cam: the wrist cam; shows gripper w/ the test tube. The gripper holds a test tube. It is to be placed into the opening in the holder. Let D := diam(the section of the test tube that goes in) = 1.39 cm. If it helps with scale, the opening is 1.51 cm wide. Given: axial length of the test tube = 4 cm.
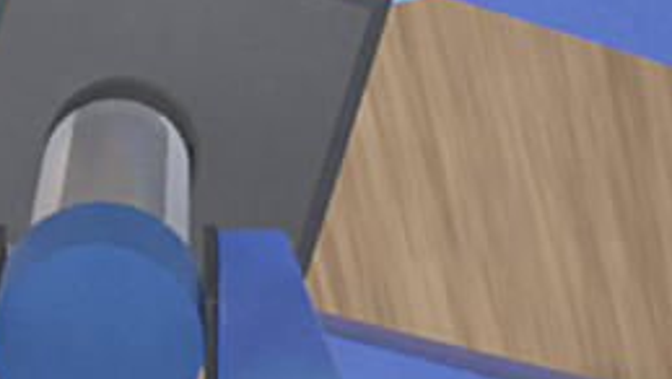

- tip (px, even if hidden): x=116, y=165
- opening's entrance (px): x=122, y=154
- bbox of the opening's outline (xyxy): [51, 83, 193, 225]
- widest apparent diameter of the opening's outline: 142 px
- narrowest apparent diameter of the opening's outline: 140 px
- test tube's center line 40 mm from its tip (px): x=96, y=344
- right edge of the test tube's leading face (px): x=181, y=165
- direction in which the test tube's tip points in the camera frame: [-0.01, -0.19, 0.98]
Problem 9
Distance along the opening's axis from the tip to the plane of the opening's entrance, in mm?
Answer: Can't tell exactly from nearly end-on: roughly 14 to 37 mm. A side view would settle it.
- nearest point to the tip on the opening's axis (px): x=116, y=185
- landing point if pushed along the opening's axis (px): x=122, y=136
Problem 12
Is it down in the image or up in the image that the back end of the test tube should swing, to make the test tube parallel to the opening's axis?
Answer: up
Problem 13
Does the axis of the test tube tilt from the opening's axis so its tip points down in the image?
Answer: no
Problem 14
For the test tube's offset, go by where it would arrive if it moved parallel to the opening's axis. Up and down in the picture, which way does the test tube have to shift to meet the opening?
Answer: Down
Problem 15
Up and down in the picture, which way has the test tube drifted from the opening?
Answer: Up
